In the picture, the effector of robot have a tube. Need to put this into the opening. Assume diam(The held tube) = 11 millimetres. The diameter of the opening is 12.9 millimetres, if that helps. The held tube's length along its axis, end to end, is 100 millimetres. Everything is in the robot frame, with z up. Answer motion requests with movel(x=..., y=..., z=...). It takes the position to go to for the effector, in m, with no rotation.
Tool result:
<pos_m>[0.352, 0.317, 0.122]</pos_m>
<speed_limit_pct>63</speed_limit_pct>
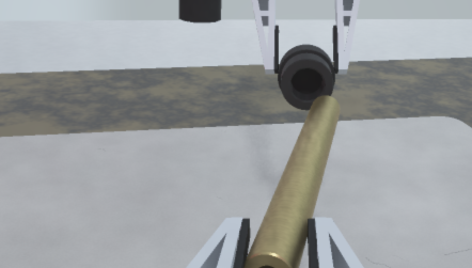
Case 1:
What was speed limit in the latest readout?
63%
